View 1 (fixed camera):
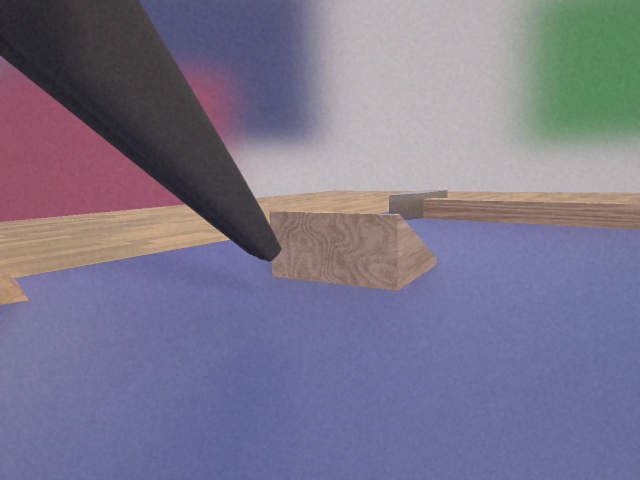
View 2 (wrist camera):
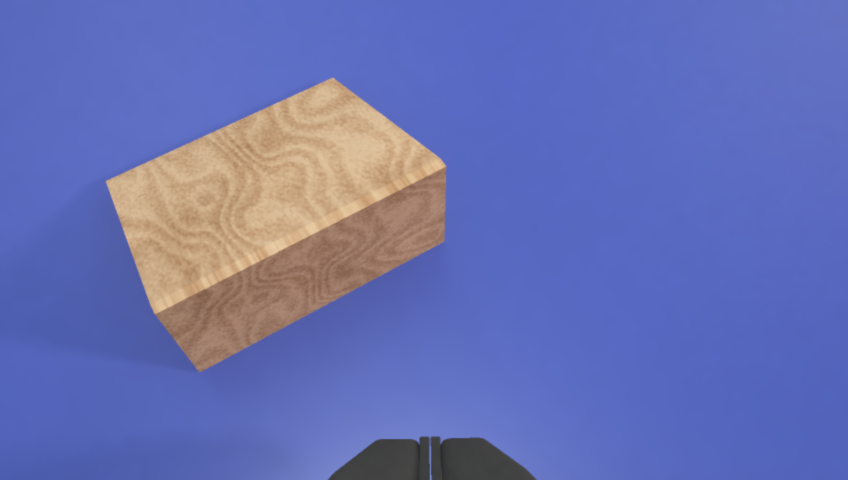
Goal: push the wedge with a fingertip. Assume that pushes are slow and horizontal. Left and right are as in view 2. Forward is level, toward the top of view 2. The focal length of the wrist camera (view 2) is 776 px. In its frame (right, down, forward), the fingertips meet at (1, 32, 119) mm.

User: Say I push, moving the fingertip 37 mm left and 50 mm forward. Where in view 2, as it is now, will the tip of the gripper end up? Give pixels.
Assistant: (229, 180)

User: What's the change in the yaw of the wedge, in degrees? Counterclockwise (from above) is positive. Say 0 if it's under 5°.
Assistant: -37

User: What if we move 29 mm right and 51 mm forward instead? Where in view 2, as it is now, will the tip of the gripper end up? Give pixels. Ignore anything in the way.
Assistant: (587, 175)

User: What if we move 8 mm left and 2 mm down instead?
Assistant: (380, 456)

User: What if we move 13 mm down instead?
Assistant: (430, 471)
